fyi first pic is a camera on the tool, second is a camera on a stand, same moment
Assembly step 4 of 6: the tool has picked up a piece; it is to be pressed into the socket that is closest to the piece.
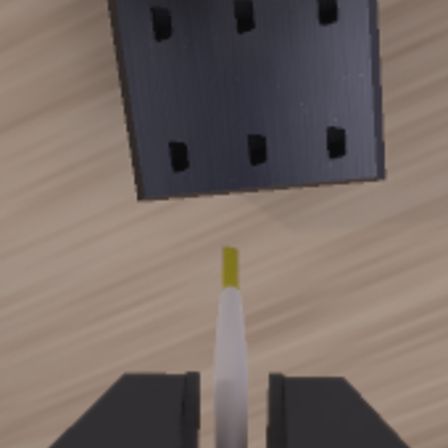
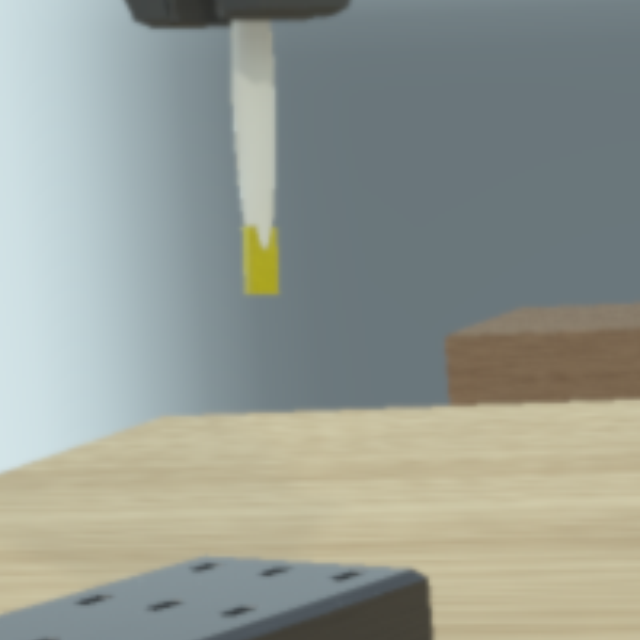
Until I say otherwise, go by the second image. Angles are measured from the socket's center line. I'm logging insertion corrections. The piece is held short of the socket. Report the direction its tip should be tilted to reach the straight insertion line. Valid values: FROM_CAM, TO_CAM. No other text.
FROM_CAM

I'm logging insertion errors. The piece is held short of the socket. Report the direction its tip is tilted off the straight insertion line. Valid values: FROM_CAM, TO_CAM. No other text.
TO_CAM

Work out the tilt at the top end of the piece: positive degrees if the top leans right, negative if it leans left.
+3°

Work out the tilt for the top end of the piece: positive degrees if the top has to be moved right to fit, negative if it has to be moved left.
-3°

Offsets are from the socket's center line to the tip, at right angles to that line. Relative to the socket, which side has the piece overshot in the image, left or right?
Right

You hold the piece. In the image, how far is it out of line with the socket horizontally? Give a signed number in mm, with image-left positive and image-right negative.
-1.6 mm

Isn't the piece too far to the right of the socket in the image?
Yes

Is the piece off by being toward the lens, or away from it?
Toward the lens, 4.0 mm.

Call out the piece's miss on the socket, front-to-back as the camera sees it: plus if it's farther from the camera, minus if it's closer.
-4.0 mm
